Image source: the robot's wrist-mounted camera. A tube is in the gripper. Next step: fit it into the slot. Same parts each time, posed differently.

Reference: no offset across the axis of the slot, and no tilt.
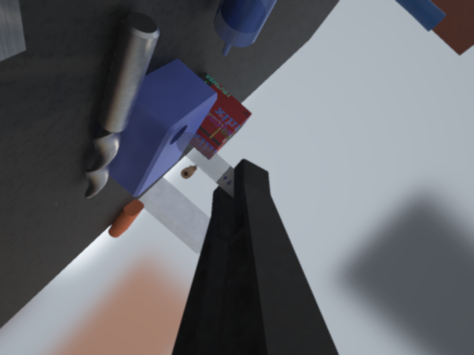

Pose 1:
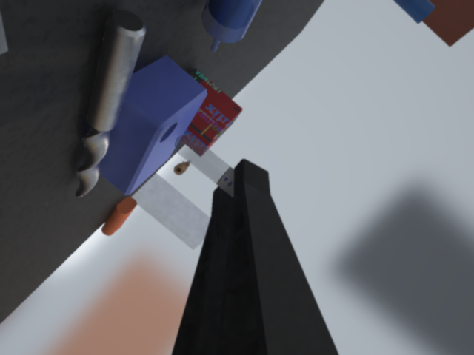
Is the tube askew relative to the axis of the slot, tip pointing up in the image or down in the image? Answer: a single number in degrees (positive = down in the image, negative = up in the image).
+1
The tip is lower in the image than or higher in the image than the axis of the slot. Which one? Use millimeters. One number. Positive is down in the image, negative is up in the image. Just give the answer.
-0.6
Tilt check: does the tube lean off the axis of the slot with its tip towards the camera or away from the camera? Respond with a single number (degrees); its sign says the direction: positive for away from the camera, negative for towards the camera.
-2
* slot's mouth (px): (168, 132)
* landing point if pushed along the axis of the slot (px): (169, 131)
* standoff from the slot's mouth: 5.2 mm

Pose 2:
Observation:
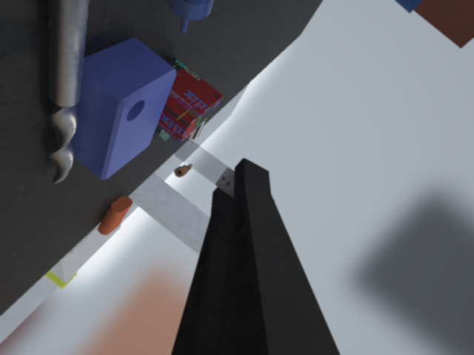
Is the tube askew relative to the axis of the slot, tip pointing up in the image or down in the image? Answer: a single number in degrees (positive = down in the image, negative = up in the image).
+3
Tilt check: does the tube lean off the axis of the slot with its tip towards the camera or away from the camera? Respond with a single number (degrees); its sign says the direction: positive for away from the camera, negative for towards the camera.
+2
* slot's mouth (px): (135, 110)
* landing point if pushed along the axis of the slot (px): (137, 112)
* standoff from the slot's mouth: 23.8 mm
